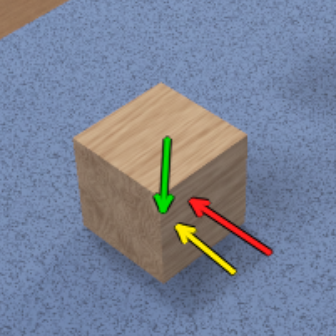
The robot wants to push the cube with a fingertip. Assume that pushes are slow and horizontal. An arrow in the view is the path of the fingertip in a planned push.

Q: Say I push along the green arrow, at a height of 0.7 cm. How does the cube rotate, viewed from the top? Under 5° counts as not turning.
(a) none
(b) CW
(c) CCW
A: a
